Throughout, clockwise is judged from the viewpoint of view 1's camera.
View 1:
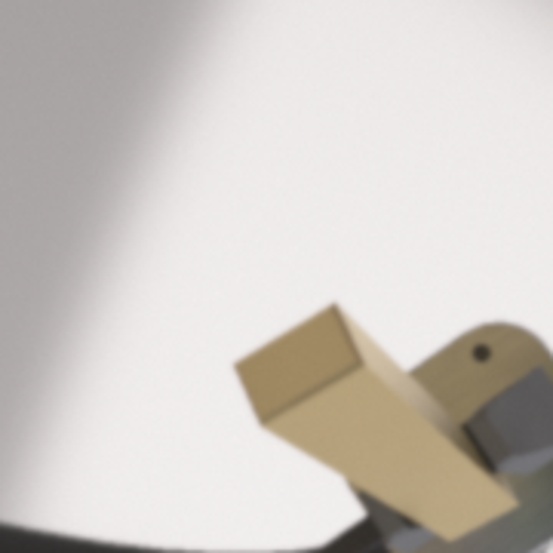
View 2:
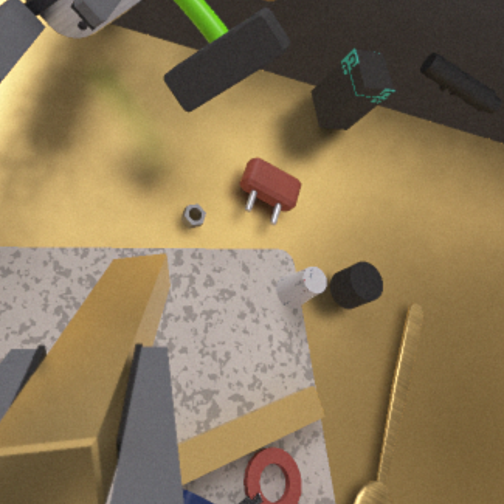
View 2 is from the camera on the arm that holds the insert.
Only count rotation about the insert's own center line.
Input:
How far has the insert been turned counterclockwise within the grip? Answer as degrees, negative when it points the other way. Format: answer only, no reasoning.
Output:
-5.3
